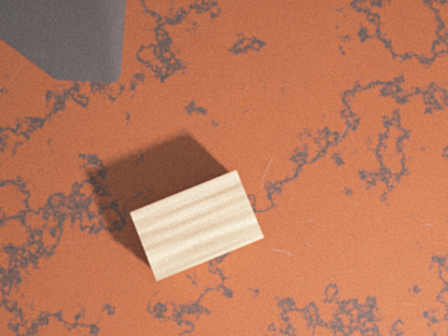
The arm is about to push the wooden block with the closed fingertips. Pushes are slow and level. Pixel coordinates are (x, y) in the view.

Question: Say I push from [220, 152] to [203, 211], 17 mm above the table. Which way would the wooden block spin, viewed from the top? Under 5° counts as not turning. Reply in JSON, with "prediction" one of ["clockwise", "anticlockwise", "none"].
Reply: {"prediction": "clockwise"}
